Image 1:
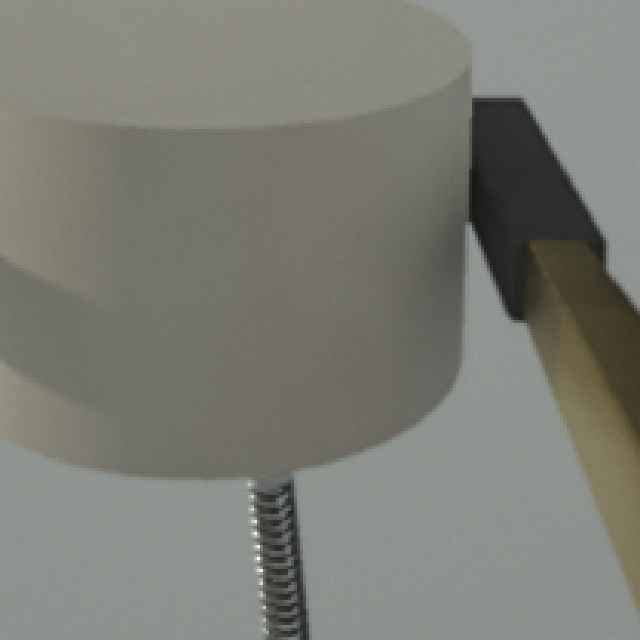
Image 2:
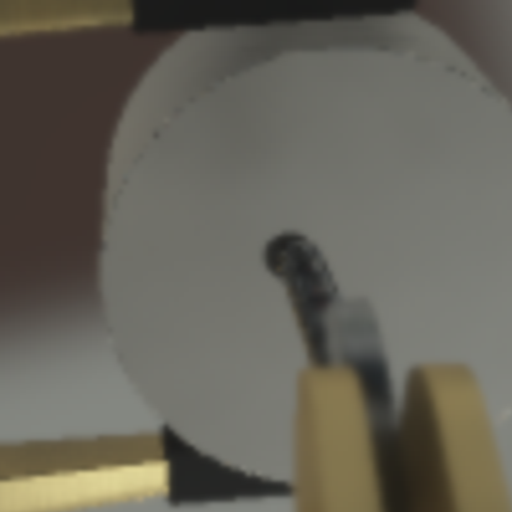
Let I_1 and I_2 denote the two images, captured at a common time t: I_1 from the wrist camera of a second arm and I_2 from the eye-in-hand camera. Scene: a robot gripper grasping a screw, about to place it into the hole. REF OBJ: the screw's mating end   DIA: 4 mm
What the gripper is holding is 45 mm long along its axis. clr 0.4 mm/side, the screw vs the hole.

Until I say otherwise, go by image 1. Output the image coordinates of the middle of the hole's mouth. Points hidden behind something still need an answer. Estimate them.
(227, 356)
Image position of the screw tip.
(270, 473)
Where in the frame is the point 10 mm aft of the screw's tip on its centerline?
(282, 583)
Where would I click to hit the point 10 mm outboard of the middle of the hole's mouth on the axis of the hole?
(226, 469)
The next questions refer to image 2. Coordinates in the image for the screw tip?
(300, 261)
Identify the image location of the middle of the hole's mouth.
(289, 256)
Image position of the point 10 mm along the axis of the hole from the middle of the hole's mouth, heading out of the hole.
(299, 298)
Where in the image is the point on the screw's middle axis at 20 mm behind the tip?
(329, 336)
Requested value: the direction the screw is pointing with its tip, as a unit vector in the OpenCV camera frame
[0.00, -0.24, 0.97]
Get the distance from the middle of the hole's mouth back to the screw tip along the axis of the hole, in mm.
10.4
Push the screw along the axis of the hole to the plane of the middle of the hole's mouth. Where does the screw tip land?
(289, 219)
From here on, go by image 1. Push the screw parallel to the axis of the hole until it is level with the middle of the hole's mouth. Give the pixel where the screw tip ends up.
(272, 355)
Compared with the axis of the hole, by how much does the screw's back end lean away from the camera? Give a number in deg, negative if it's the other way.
1
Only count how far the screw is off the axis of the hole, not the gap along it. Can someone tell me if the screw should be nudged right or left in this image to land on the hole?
It should be nudged left.
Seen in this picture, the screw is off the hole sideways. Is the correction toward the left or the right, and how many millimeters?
Toward the left, 3.7 mm
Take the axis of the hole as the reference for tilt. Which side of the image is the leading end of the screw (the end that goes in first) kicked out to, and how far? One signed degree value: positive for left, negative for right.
6°
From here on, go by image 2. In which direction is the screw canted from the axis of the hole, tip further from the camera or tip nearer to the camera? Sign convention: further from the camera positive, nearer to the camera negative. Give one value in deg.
6
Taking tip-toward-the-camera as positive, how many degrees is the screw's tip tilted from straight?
-6 degrees
